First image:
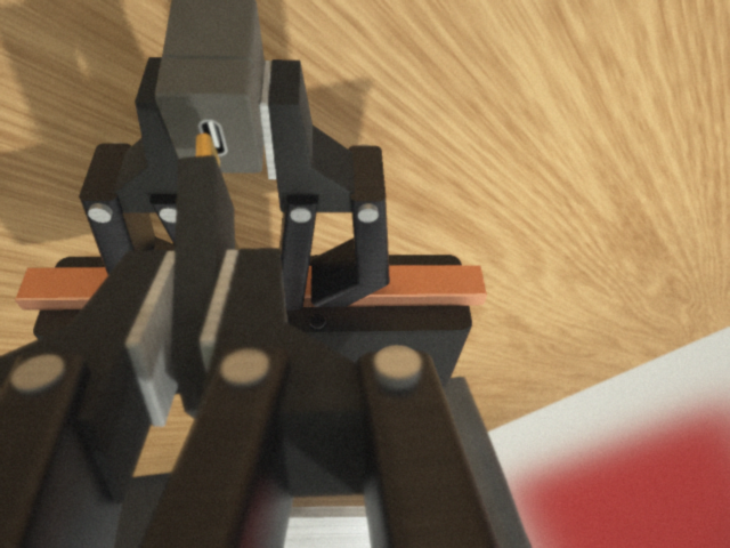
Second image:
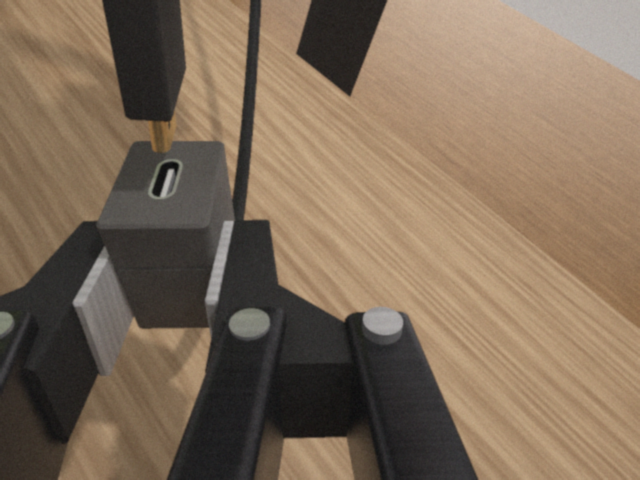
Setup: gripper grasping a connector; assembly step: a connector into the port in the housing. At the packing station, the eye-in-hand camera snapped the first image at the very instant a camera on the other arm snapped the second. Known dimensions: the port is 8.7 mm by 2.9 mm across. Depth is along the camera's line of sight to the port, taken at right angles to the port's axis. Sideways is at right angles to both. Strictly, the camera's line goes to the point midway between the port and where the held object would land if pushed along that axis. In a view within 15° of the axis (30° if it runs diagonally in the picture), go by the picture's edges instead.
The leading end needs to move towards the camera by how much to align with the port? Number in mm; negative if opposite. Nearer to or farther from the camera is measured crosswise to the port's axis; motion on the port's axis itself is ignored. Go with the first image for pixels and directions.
-3.2
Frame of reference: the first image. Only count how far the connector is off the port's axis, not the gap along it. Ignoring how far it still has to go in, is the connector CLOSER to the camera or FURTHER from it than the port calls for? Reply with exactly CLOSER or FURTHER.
CLOSER
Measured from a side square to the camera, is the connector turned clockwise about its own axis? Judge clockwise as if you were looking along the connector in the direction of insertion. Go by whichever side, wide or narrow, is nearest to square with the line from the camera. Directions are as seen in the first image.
no
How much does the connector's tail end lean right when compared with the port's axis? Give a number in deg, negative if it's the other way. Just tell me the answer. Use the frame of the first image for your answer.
5
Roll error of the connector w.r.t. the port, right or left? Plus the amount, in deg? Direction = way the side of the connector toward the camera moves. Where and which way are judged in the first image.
left, 2 degrees
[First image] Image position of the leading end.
[208, 148]
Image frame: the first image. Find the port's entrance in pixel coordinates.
[213, 138]
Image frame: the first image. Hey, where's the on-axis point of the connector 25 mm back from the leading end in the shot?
[207, 283]
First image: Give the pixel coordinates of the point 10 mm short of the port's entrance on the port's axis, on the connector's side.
[208, 185]
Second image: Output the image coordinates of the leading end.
[164, 137]
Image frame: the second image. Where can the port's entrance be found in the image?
[166, 178]
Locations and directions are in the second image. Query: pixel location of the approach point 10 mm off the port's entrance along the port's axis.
[151, 118]
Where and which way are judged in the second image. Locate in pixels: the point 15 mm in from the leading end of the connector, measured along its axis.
[150, 34]
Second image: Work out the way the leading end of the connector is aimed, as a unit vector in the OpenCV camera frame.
[-0.10, 0.71, 0.70]
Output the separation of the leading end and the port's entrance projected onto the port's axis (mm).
4.9 mm
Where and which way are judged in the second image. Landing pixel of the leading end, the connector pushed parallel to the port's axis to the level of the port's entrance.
[171, 165]
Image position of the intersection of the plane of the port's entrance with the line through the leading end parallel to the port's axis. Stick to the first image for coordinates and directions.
[210, 125]
